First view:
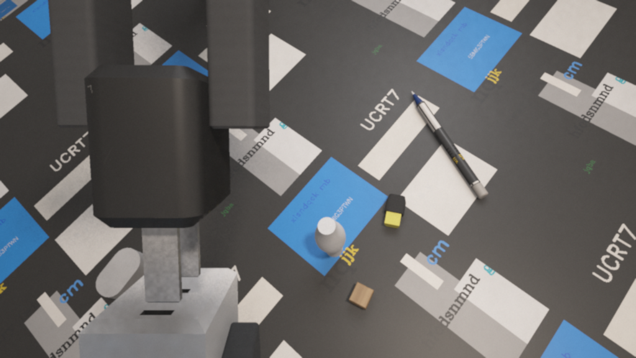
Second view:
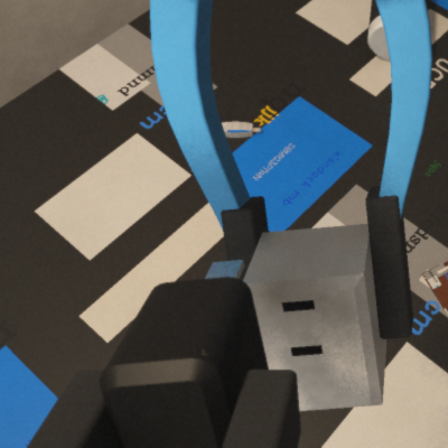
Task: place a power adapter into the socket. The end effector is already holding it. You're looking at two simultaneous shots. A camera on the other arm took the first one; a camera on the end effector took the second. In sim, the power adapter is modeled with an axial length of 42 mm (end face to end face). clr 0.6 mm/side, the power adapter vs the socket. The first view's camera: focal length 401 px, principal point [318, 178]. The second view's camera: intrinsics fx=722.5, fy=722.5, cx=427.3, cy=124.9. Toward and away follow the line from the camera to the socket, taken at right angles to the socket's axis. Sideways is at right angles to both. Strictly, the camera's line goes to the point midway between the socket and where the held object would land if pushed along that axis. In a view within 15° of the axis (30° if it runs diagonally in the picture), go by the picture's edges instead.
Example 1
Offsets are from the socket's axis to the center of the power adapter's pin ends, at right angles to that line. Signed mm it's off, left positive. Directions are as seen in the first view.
-2 mm
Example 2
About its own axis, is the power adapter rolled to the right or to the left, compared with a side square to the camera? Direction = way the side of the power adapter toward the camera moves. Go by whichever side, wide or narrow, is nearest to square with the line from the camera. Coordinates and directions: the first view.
left
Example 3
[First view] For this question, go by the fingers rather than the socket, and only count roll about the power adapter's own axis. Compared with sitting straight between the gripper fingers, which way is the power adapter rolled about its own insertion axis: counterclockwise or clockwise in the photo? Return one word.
counterclockwise
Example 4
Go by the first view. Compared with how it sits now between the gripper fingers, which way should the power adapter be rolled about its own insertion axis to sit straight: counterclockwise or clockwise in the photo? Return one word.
clockwise
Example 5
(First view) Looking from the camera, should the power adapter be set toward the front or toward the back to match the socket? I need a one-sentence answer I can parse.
It should be set toward the back.
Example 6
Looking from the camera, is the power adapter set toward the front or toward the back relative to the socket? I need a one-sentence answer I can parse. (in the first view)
It is set toward the front.
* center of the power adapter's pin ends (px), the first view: [175, 288]
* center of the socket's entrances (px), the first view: [167, 301]
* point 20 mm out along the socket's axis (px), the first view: [163, 224]
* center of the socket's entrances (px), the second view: [302, 328]
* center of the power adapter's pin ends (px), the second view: [235, 289]
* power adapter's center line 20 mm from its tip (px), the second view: [209, 351]
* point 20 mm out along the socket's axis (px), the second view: [288, 388]
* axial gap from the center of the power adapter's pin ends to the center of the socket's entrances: 12 mm
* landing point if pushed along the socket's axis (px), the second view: [247, 259]
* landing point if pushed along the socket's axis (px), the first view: [177, 342]
